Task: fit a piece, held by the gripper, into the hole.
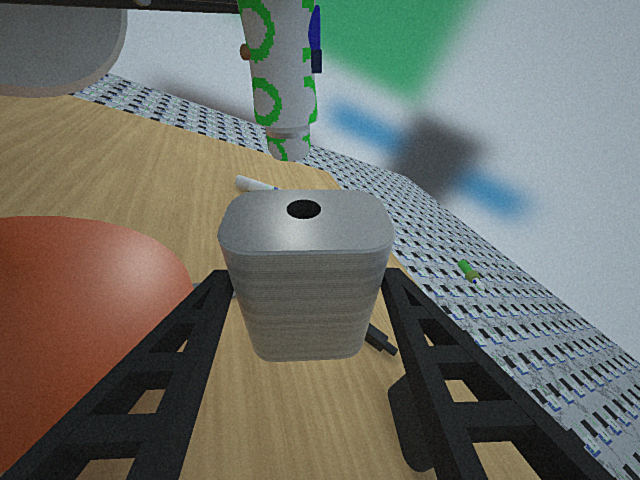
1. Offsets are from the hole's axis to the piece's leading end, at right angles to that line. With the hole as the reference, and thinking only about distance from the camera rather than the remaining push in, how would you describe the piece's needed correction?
Further from the camera
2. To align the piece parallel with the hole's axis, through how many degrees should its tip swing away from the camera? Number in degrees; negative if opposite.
2
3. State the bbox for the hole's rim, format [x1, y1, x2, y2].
[286, 199, 321, 219]
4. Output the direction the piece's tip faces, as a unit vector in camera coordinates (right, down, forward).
[0.01, 0.77, 0.64]
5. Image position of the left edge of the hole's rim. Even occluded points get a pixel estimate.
(286, 209)
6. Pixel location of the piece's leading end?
(290, 154)
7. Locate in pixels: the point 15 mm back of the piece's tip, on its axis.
(279, 30)
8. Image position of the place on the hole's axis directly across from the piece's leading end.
(302, 150)
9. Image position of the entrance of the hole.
(303, 208)
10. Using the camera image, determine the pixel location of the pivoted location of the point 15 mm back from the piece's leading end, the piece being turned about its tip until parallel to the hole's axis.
(283, 30)
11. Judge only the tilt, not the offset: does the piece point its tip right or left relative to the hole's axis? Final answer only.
Right
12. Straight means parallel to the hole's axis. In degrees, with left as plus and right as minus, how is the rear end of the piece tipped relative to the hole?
+2°
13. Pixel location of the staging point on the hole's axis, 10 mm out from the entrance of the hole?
(303, 159)
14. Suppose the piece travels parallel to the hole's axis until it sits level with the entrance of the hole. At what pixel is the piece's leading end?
(293, 214)
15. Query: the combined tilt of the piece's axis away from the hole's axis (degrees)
3°
